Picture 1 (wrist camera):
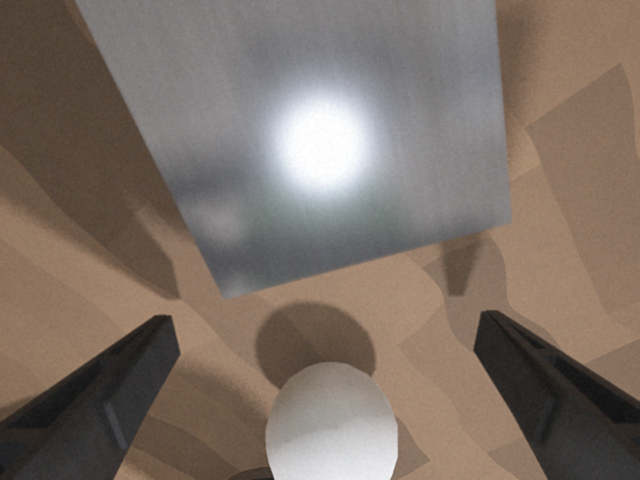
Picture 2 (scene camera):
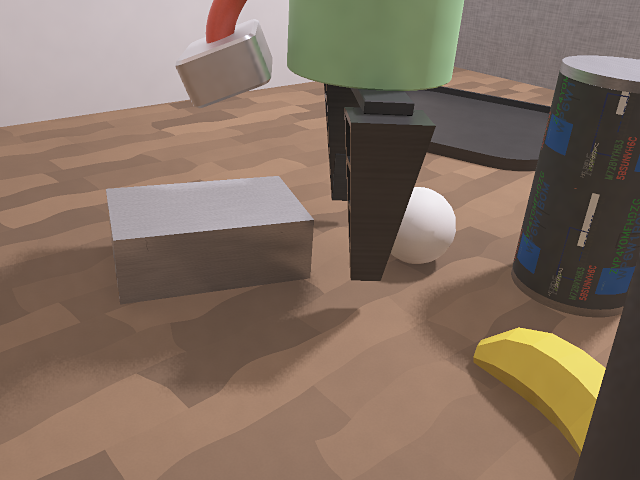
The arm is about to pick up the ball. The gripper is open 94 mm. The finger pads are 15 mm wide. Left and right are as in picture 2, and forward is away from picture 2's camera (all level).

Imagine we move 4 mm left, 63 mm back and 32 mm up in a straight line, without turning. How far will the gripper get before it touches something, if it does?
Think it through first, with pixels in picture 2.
Path of the gripper's tip: (352, 233) to (356, 232)
Height above the table: 17 mm to 49 mm
Nothing is in the way.
Answer: All the way
